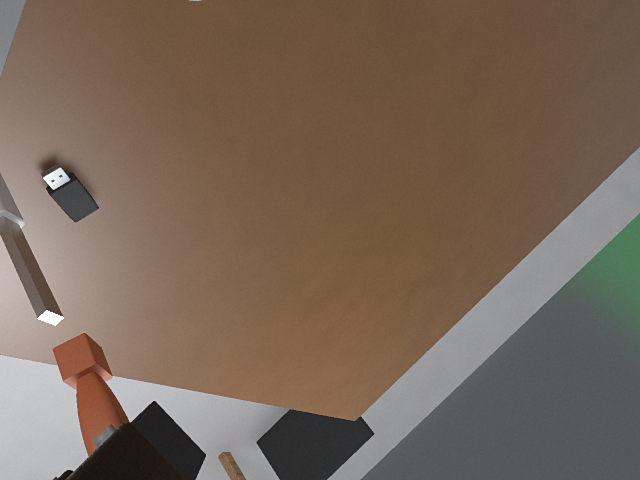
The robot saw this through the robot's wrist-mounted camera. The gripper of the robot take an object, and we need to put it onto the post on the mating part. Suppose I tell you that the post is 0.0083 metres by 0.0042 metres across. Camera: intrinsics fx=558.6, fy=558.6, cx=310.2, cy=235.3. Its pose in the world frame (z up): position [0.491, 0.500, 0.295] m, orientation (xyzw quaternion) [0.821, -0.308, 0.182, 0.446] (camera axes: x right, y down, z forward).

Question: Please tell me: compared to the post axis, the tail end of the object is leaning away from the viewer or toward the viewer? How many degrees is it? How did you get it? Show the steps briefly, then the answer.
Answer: Leading end at (77, 348)
20 mm back along its center line: (97, 403)
If it were straight, that would be at (101, 397)
The difference has a component of 5.0 px away from the viewer
At about 1.73 px/mm, that's 5.0 / 1.73 = 2.9 mm
Its tail end leans asin(2.9 / 20) = 8° that way, so its leading end points toward the viewer
=> away, 8°

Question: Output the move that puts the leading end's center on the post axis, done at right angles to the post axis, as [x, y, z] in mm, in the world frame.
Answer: [-5.9, -3.7, 0.0]

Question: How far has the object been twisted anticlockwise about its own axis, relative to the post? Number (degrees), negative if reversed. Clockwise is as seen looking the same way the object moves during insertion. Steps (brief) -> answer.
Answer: Across its leading end, its midline runs from (61, 356) to (93, 340)
Matched to the post, that would run from (64, 357) to (91, 338)
So it's rolled about 17° clockwise
=> -17

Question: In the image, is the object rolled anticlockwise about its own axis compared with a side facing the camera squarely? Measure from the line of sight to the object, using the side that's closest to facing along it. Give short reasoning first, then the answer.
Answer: Across its leading end, its midline runs from (61, 356) to (93, 340)
Square to the camera, that would run from (60, 354) to (94, 341)
So it's rolled about 14° anticlockwise
=> yes

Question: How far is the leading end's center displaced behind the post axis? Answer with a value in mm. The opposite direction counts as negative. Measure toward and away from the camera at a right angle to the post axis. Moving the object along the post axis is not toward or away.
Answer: -6.1

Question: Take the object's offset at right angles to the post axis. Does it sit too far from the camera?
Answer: No.

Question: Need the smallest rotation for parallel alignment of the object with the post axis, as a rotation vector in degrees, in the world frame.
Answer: [-5, 8, 0]

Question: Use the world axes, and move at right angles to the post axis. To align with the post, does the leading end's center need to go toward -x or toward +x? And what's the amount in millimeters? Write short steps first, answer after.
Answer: Move to the right ≈ -3.4 mm, along [0.88, -0.48, 0.00]
Move away from the viewer ≈ 6.1 mm, along [-0.48, -0.88, 0.00]
x: -3.4 × 0.88 + 6.1 × -0.48 = -5.9 mm
=> -x, 5.9 mm

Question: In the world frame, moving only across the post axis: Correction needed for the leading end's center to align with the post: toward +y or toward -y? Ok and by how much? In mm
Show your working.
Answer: Move to the right ≈ -3.4 mm, along [0.88, -0.48, 0.00]
Move away from the viewer ≈ 6.1 mm, along [-0.48, -0.88, 0.00]
y: -3.4 × -0.48 + 6.1 × -0.88 = -3.7 mm
=> -y, 3.7 mm

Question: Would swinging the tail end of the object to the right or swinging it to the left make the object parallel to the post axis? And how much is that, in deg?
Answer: right, 5°

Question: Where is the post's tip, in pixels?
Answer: (51, 318)

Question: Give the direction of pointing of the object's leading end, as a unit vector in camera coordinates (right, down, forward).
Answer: [-0.49, -0.74, 0.46]

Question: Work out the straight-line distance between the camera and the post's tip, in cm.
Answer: 21.2 cm

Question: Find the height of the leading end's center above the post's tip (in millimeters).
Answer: 20.8 mm

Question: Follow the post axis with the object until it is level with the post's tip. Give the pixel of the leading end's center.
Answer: (56, 303)
